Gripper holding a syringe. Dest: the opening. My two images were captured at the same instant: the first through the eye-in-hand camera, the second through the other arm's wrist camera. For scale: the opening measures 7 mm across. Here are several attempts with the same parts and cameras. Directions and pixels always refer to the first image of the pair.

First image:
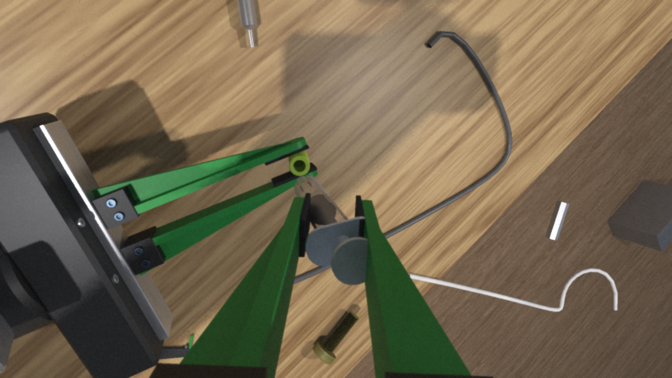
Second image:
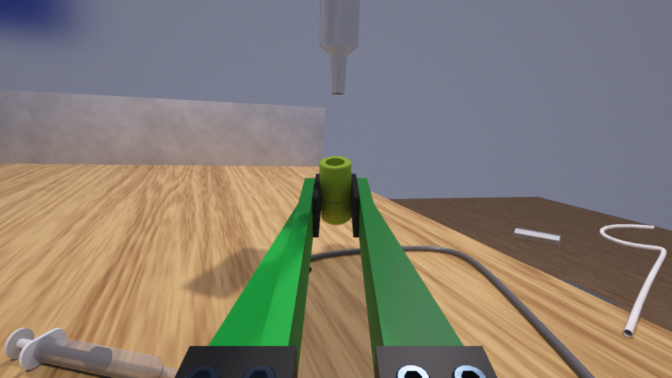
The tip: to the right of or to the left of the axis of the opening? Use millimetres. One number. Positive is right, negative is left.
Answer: 0
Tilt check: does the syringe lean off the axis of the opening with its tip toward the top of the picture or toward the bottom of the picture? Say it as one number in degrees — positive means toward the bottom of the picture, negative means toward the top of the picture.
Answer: 0
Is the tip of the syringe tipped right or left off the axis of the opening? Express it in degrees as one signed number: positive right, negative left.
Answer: -8
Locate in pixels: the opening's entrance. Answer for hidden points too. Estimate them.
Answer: (299, 166)

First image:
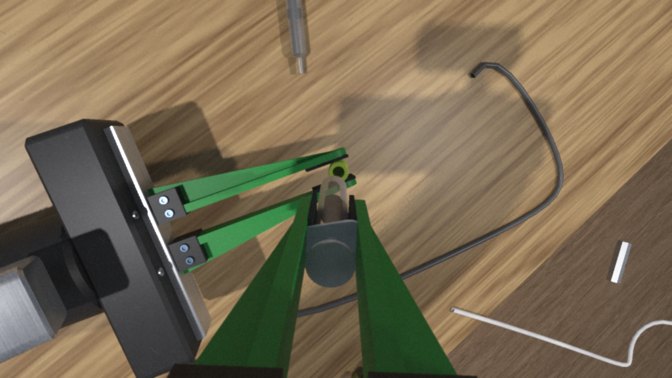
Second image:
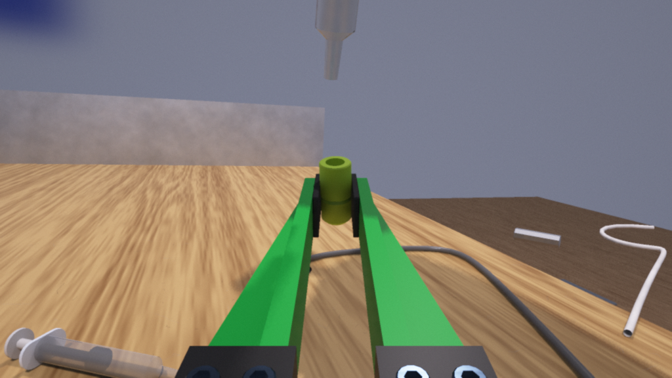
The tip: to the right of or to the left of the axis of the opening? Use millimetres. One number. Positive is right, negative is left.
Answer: -2
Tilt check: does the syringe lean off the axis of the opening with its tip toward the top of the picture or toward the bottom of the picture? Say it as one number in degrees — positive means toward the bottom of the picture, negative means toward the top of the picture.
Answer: -7
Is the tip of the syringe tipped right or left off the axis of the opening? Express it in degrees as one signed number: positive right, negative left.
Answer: 0
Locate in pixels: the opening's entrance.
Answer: (338, 172)

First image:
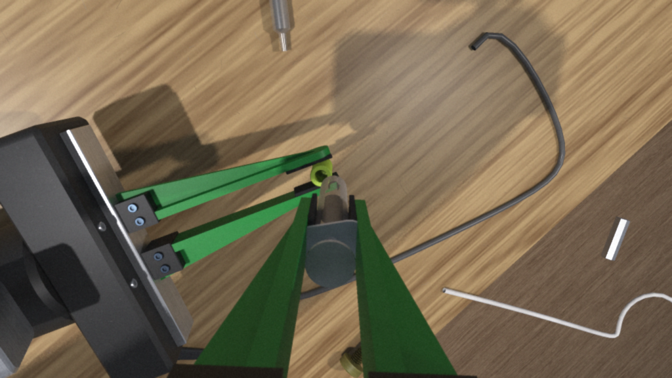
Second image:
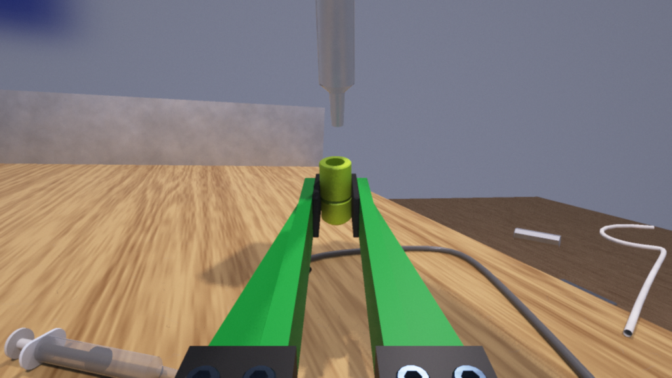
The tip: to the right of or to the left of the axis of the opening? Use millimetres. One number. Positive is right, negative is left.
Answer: 7
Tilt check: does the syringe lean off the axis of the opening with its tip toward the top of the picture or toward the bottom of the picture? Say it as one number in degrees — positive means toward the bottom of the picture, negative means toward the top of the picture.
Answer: 0
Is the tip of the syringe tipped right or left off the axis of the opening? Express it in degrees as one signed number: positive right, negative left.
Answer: 0
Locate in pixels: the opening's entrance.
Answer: (320, 176)

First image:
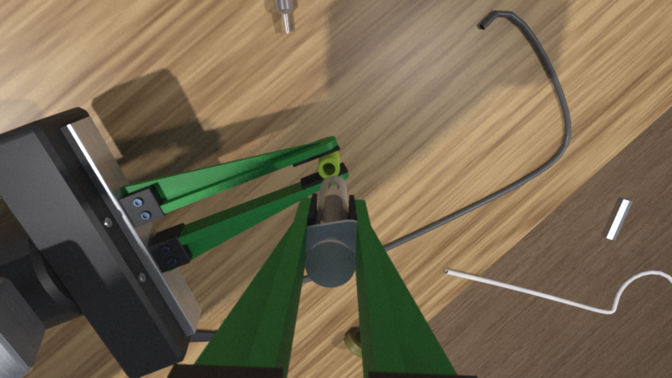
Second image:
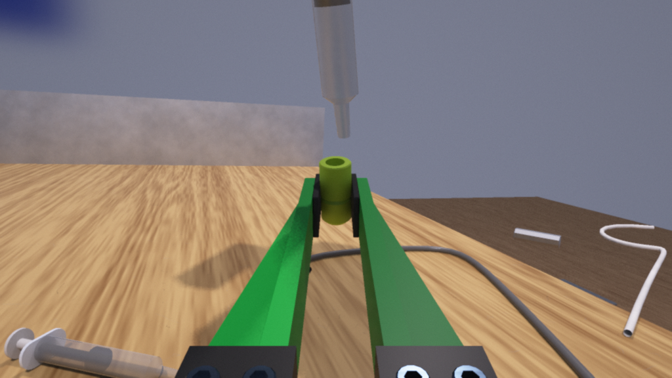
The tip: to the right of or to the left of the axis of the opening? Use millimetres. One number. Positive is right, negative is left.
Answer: 3
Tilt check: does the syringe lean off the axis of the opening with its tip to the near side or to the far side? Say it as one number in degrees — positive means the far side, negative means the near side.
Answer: 4
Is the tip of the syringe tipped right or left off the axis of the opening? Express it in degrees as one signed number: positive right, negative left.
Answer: 1
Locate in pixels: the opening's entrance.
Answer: (328, 169)

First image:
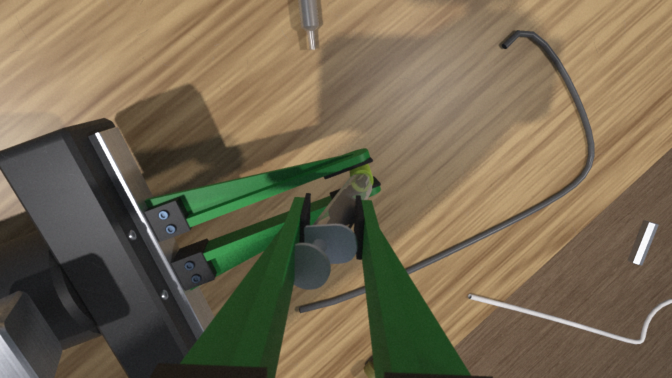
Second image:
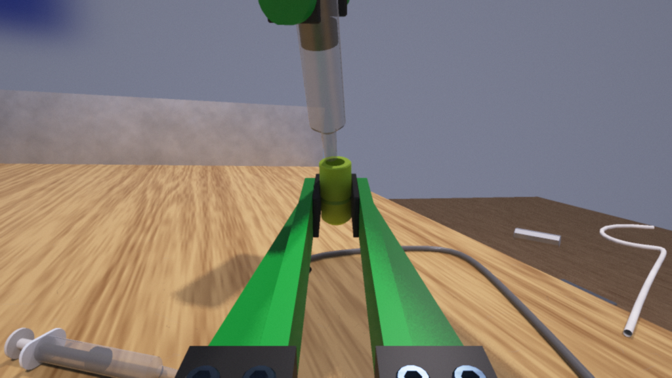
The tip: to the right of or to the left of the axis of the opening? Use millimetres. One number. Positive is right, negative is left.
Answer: 2
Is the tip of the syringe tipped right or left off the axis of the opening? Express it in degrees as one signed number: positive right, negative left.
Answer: 14
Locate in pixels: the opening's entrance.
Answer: (361, 181)
